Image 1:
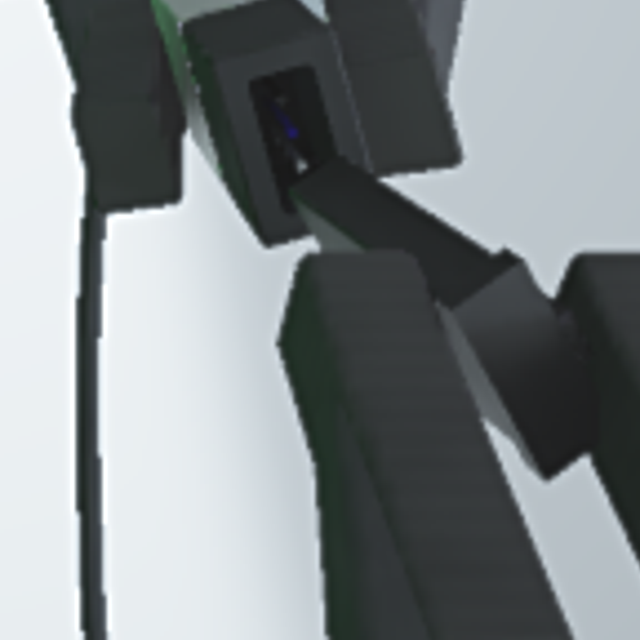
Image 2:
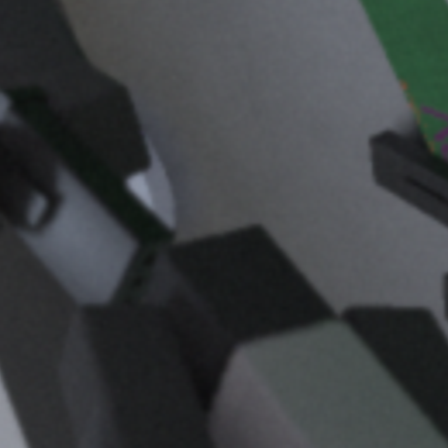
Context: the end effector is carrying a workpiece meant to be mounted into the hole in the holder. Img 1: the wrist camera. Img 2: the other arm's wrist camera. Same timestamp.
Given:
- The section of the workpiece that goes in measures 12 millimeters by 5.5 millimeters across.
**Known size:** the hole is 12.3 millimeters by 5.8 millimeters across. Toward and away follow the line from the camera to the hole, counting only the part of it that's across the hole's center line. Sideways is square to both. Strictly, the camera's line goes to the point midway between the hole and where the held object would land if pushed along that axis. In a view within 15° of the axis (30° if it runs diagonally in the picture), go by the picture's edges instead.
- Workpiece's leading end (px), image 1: (347, 232)
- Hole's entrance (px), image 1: (298, 139)
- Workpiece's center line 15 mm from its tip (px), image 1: (463, 317)
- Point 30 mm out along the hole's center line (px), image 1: (458, 332)
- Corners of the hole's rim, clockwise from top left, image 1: (246, 80), (312, 62), (350, 198), (284, 217)
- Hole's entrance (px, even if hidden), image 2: (189, 294)
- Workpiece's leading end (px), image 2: (137, 282)
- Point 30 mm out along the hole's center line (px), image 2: (34, 81)
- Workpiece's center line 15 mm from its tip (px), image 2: (41, 178)
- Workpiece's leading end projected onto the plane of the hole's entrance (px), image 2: (172, 332)
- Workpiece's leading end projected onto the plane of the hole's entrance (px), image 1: (321, 198)
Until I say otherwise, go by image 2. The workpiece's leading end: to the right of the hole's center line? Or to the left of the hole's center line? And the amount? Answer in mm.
Left, 3.4 mm
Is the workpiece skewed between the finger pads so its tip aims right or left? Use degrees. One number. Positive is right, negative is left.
9.8
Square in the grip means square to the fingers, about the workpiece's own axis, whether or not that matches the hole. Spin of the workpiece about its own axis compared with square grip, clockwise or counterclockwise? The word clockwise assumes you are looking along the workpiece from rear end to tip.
Counterclockwise
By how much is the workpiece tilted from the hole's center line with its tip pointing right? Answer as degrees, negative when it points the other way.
8.3
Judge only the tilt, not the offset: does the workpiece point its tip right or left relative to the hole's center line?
Right
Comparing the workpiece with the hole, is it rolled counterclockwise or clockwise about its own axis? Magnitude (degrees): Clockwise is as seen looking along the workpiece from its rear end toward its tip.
Counterclockwise, 13.4°
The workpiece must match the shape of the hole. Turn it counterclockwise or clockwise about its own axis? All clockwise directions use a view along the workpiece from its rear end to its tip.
Clockwise
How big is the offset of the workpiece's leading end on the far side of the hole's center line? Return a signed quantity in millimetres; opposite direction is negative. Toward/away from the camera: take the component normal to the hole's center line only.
4.3
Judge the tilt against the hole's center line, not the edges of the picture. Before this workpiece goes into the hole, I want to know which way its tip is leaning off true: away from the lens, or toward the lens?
Away from the lens
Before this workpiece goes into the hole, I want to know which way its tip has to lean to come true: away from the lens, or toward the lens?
Toward the lens
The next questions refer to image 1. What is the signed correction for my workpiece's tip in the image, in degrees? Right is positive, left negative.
9.8°
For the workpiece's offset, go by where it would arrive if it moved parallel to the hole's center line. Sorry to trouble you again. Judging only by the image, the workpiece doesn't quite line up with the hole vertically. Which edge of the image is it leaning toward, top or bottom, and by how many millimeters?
Bottom, 5.1 mm
